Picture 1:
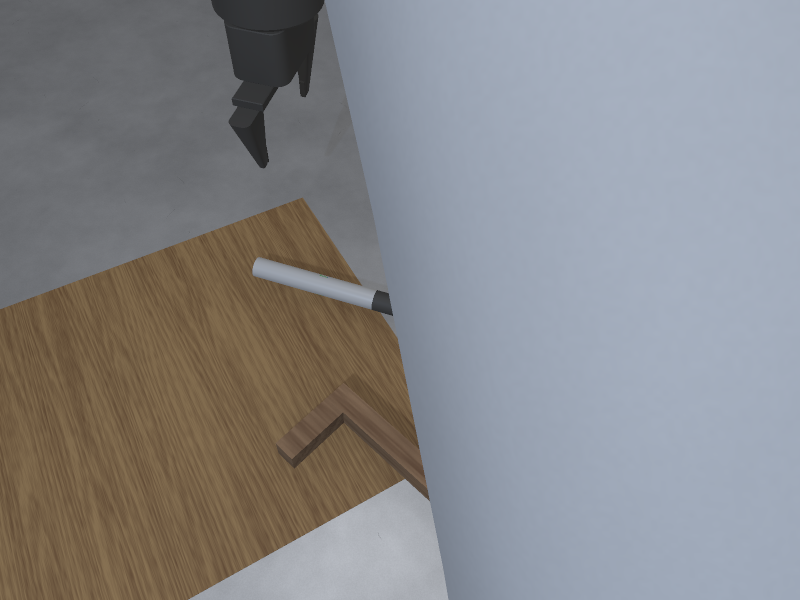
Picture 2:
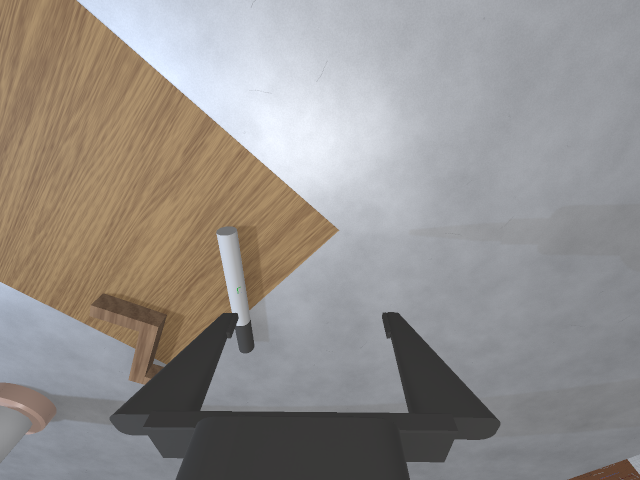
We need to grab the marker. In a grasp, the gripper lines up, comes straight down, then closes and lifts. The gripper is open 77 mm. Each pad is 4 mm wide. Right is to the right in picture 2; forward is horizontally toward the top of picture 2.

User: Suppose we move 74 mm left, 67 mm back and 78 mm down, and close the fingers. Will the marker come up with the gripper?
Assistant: No

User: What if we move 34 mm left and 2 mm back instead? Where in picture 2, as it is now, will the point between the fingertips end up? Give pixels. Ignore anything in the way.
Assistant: (247, 316)

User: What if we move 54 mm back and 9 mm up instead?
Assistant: (310, 389)
